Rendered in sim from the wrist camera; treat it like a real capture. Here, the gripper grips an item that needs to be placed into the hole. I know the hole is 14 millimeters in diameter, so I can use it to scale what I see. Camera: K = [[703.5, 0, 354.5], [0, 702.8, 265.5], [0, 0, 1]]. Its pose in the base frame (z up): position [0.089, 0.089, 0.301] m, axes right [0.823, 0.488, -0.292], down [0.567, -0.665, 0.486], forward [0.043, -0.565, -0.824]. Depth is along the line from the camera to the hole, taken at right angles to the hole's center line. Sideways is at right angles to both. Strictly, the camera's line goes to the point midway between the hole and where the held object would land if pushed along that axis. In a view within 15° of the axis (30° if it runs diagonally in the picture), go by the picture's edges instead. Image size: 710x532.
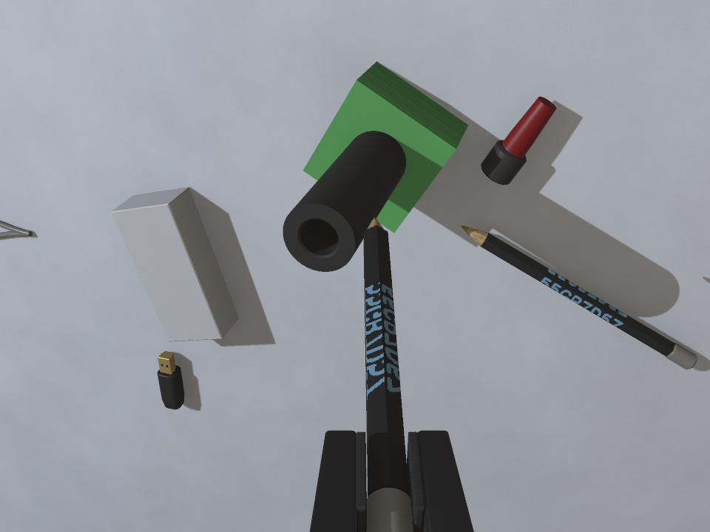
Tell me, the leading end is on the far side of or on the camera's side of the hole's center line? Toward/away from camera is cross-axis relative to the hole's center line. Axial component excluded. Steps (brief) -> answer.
Leading end at (374, 218), hole at (318, 238)
Gap along the axis ≈ 0.3 mm
Pushed straight in, it lands at (375, 218)
Its miss has a component of 48.6 px towards the camera
Scale that way ≈ 2.52 px/mm
Offset = 48.6 / 2.52 = 19.3 mm
Answer: camera's side
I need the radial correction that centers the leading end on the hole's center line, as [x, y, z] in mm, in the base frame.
[-11.7, -19.4, 0.0]
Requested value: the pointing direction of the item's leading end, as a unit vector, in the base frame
[-0.25, -0.14, -0.96]
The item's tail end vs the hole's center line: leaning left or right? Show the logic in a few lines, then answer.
Leading end at (374, 218)
50 mm back along its center line: (378, 304)
If it were straight, that would be at (324, 298)
The difference has a component of 47.4 px right
At about 3.72 px/mm, that's 47.4 / 3.72 = 12.7 mm
Its tail end leans asin(12.7 / 50) = 15° that way, so its leading end points left
Answer: right
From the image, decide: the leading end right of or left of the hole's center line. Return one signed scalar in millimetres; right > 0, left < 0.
11.8
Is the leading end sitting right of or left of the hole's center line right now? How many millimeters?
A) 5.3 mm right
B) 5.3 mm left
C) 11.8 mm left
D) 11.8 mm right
D
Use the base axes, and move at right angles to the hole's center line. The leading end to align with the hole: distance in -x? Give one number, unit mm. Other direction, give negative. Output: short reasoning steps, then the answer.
Move right ≈ -11.8 mm, along [1.00, 0.00, 0.00]
Move away from the camera ≈ 19.3 mm, along [0.00, -1.00, 0.00]
x: -11.8 × 1.0 + 19.3 × 0.0 = -11.8 mm
Answer: 11.8
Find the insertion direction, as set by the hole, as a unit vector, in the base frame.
[0.00, 0.00, -1.00]
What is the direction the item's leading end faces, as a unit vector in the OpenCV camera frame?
[0.00, -0.52, 0.86]
